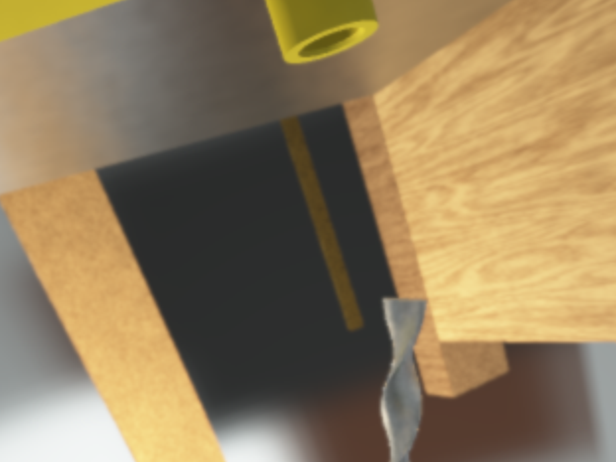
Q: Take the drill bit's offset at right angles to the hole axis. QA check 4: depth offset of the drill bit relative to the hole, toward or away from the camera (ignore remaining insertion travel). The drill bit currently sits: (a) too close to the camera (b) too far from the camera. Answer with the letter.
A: b
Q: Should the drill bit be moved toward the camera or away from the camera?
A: toward the camera
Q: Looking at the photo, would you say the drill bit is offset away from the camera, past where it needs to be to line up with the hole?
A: Yes
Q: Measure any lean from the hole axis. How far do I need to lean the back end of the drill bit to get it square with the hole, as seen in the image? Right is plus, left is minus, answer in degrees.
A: 18.9°
